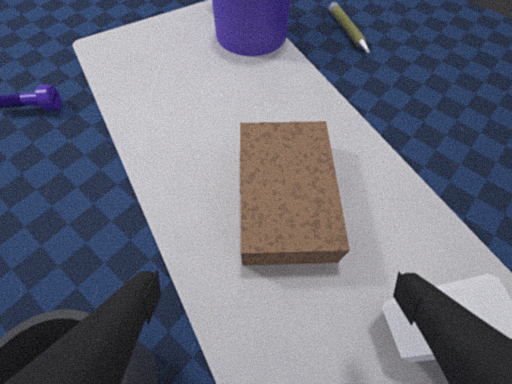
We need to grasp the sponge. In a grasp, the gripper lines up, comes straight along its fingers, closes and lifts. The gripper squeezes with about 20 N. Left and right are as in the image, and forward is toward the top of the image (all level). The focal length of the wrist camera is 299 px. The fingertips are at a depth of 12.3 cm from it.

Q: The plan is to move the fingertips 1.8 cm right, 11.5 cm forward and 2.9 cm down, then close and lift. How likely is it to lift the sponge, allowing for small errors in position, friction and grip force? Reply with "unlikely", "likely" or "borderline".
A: unlikely

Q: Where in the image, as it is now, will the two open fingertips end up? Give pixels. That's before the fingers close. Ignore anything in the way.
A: (223, 118) and (366, 119)
